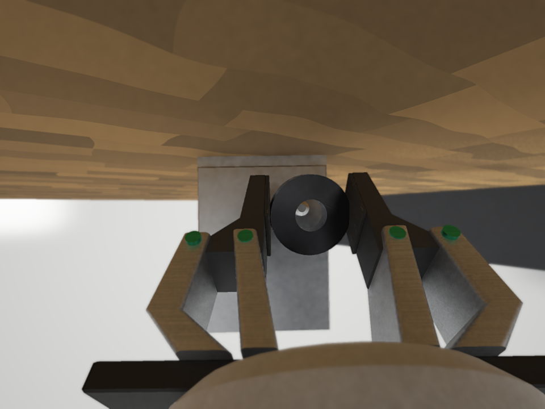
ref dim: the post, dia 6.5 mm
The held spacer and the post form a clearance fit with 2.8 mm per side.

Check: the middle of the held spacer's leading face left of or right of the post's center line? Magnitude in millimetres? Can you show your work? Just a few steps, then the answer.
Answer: Leading end at (307, 212), post at (301, 208)
Gap along the axis ≈ 7.1 mm
Pushed straight on, it lands at (304, 212)
Its miss has a component of 2.9 px right
Scale that way ≈ 2.35 px/mm
Offset = 2.9 / 2.35 = 1.2 mm
So: right, 1.2 mm

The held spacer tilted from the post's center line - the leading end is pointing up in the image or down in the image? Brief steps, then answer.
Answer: Leading end at (307, 212)
10 mm back along its center line: (313, 217)
If it were straight, that would be at (311, 213)
The difference has a component of 3.9 px down in the image
At about 2.76 px/mm, that's 3.9 / 2.76 = 1.4 mm
Its back end leans asin(1.4 / 10) = 8° that way, so its leading end points up in the image
So: up

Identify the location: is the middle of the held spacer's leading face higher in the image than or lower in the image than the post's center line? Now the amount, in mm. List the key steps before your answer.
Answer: Leading end at (307, 212), post at (301, 208)
Gap along the axis ≈ 7.1 mm
Pushed straight on, it lands at (304, 212)
Its miss has a component of 4.7 px down in the image
Scale that way ≈ 2.36 px/mm
Offset = 4.7 / 2.36 = 2.0 mm
So: lower, 2.0 mm
